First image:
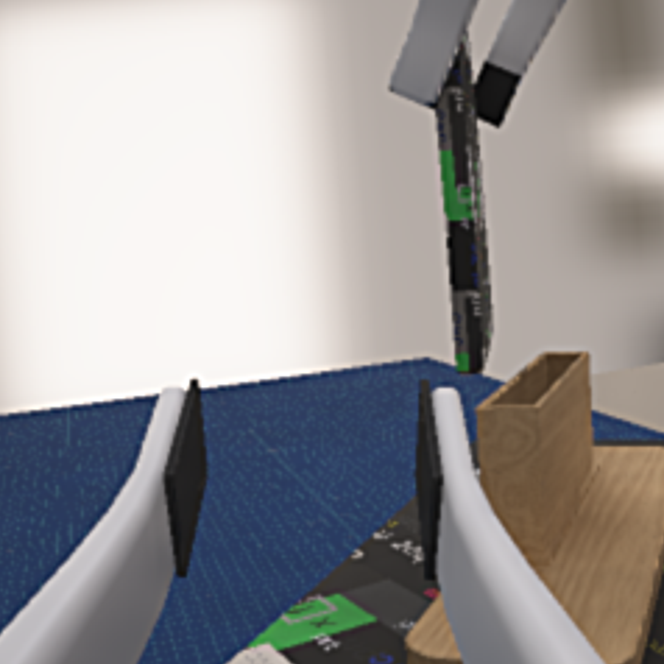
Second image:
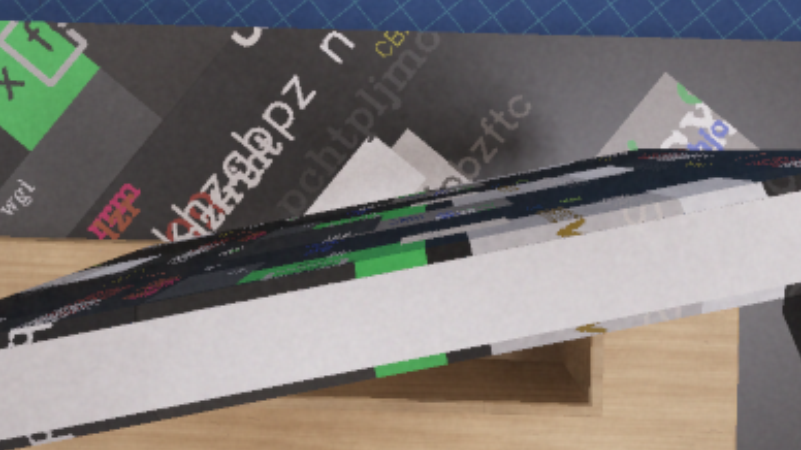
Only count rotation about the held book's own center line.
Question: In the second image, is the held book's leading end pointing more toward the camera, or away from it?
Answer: away
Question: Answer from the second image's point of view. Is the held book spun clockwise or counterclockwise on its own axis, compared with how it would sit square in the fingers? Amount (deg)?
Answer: 11.5 degrees counterclockwise
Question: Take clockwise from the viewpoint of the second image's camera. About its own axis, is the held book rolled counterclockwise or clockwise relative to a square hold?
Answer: counterclockwise
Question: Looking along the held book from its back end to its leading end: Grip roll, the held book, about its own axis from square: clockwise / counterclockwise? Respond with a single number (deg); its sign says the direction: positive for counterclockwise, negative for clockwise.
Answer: 11.5
